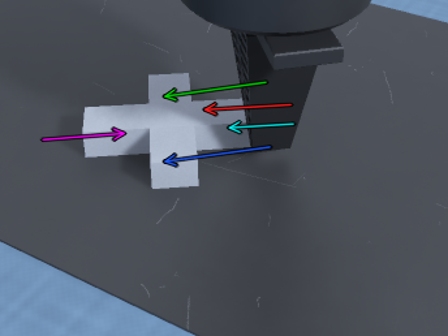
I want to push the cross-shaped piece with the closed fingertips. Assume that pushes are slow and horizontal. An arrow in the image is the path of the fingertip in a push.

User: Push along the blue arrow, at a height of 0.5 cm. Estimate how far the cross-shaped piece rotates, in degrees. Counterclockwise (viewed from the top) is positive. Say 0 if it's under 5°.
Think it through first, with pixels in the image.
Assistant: The push goes from (270, 147) to (165, 161).
In the image, it goes mostly left.
The center of mass is at (171, 126).
The push's line passes below the center of mass.
Pushing left, below the center of mass, turns it clockwise.
Answer: -27
